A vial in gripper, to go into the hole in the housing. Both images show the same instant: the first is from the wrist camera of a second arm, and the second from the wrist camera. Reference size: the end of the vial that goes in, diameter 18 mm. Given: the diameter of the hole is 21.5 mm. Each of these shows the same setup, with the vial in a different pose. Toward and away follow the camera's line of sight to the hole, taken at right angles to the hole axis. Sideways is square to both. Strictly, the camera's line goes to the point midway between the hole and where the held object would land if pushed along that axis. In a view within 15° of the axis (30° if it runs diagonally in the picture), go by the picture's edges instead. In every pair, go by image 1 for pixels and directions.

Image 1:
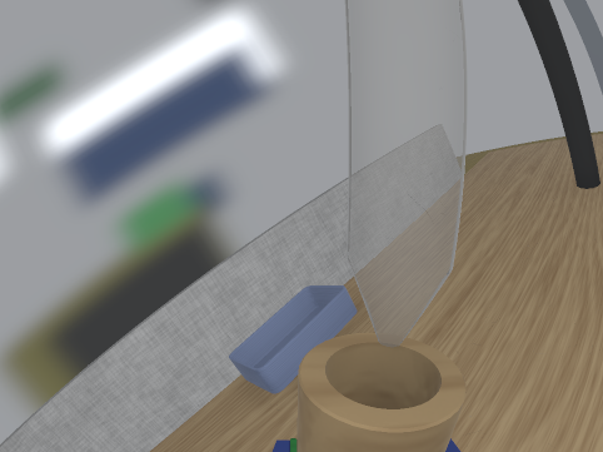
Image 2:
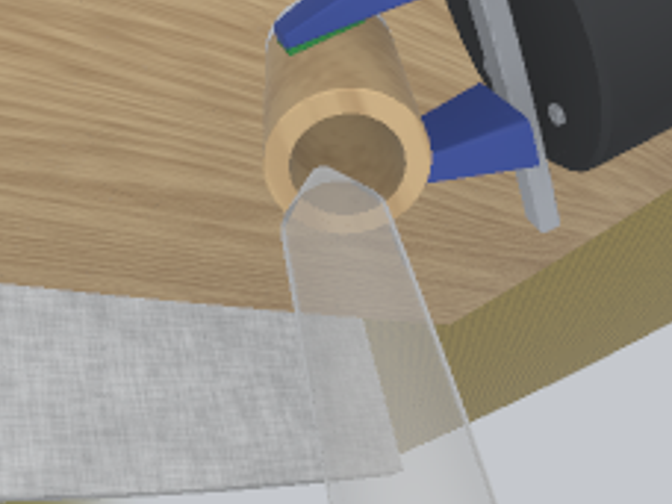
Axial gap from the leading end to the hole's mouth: 4 mm

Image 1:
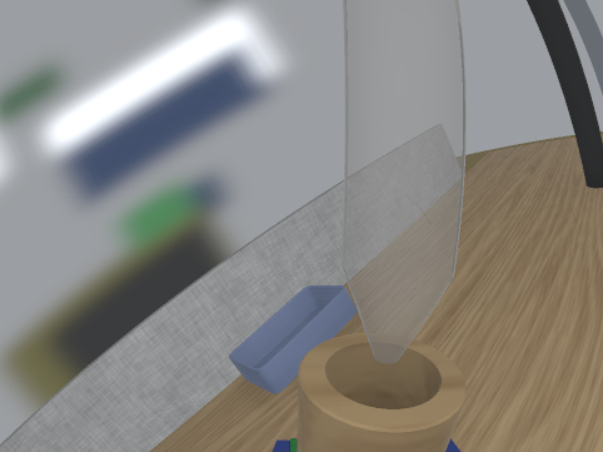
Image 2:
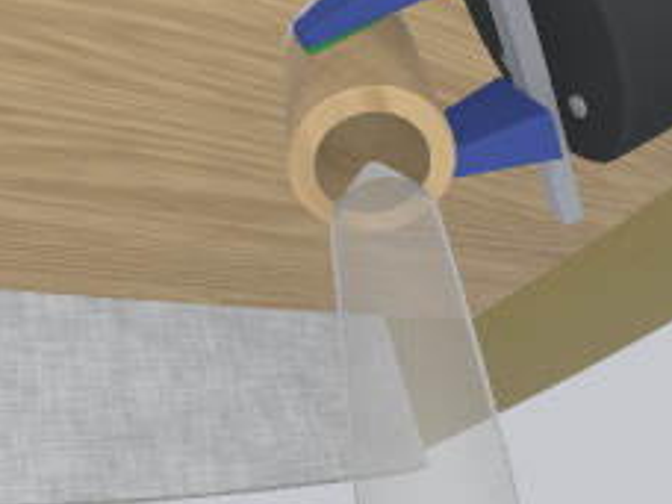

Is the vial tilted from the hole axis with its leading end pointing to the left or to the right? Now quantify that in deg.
0°
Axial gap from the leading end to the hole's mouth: 3 mm

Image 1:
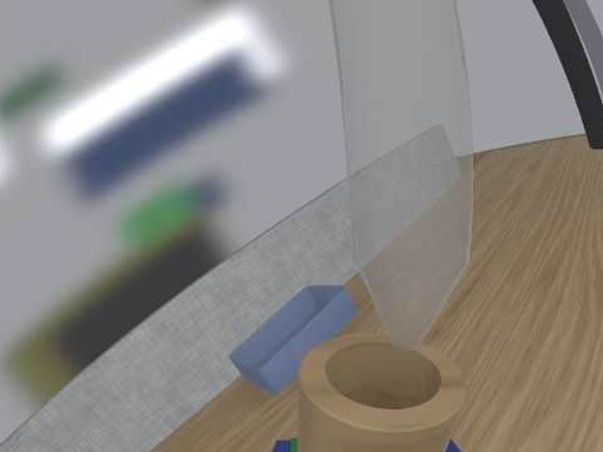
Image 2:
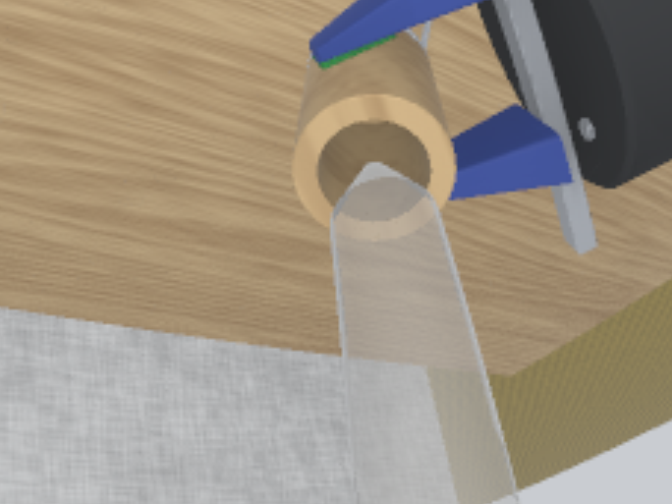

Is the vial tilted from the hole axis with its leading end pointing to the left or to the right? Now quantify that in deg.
Right, 4°
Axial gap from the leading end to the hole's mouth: 6 mm
